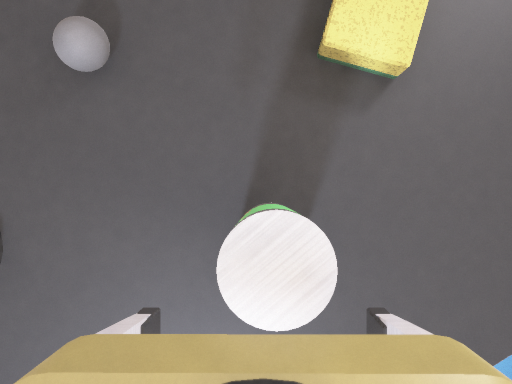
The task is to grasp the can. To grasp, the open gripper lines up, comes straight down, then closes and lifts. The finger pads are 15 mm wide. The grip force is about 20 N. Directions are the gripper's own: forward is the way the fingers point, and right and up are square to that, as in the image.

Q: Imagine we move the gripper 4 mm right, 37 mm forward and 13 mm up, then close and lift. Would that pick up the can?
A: Yes

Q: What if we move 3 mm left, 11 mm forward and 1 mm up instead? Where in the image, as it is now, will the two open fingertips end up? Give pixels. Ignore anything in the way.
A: [161, 316] and [352, 316]

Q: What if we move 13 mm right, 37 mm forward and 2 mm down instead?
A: [205, 304] and [370, 304]
